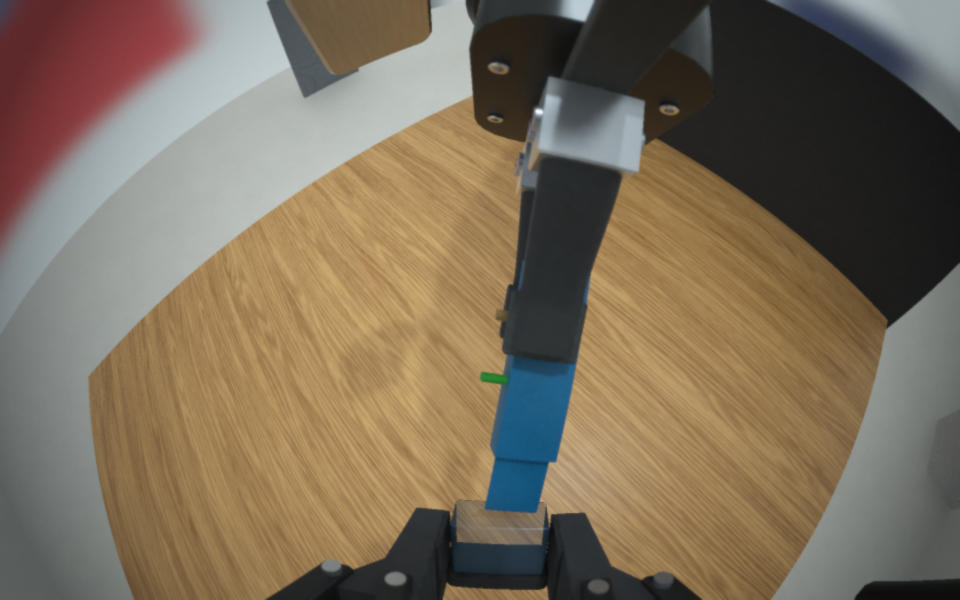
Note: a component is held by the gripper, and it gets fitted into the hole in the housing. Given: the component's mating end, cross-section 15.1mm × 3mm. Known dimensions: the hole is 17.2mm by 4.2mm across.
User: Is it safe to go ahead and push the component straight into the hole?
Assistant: No. Swing the component's back end 9 degrees to the left and 8 degrees nearer to the camera, pivoting on its tip. Roll it 10 degrees clockwise, as seen from its back end. Move the component 2.5 mm to the left. Then guide it straight in.
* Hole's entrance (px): (500, 513)
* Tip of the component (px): (509, 509)
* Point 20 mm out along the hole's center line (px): (503, 453)
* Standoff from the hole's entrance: 1.6 mm
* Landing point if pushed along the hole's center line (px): (509, 513)
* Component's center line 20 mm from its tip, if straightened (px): (512, 448)
